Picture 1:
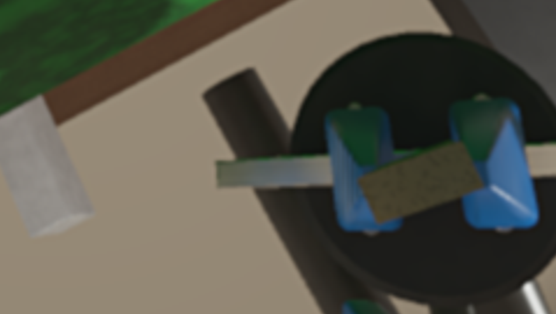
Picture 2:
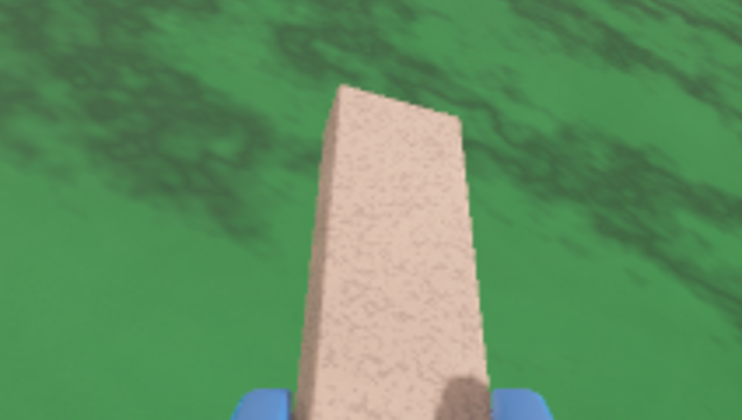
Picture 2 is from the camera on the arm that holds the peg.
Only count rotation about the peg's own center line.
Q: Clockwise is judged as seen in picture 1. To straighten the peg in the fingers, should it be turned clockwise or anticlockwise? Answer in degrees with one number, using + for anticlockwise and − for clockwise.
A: -17
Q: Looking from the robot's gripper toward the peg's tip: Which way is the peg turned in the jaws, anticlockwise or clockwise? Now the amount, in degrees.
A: 17° clockwise
